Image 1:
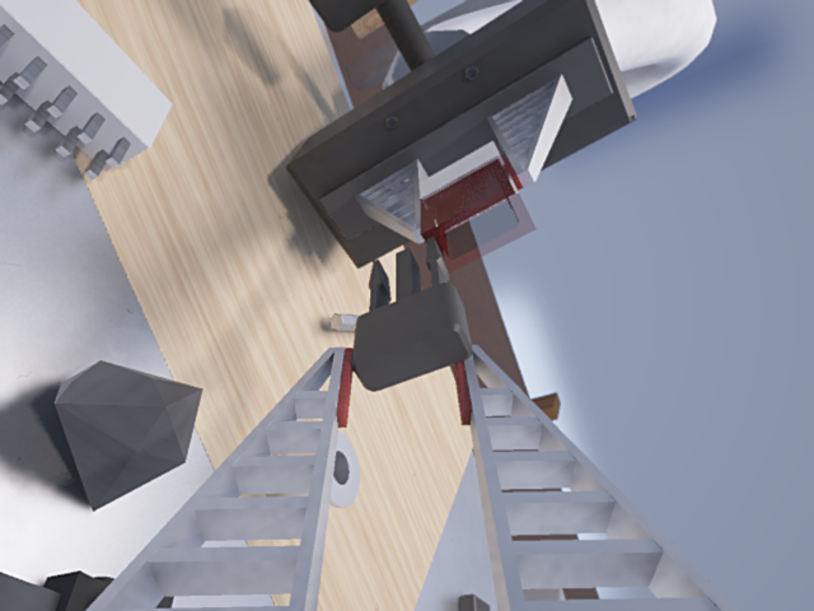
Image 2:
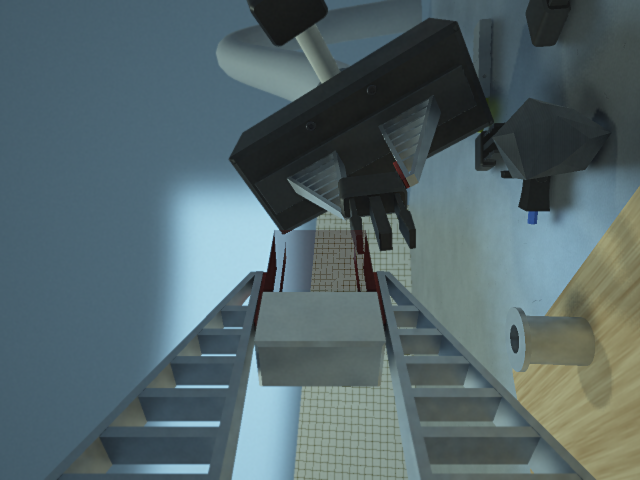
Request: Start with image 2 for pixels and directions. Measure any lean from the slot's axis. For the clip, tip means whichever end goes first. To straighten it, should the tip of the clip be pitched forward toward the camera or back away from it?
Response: The tip should be pitched back away from the camera.

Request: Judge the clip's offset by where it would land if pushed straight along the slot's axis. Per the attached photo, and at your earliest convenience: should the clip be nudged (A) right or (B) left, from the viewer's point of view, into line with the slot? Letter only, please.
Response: B
